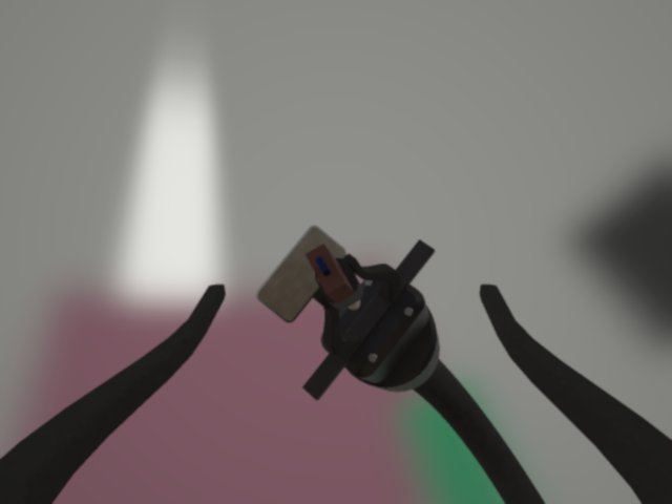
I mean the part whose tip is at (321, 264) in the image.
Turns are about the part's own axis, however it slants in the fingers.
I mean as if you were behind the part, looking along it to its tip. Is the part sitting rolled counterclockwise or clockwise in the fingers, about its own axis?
Counterclockwise
